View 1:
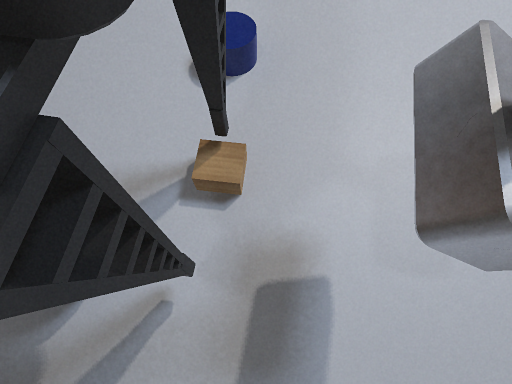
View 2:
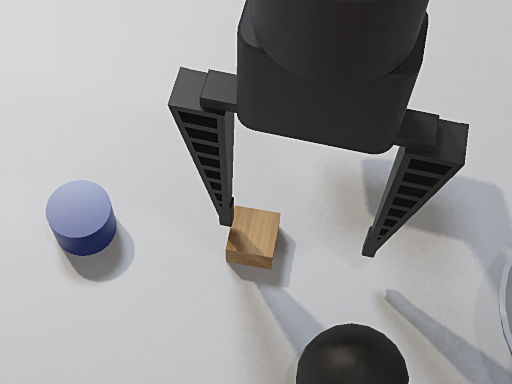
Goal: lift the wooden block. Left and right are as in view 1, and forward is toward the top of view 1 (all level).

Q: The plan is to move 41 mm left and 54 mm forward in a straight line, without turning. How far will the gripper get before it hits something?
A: All the way
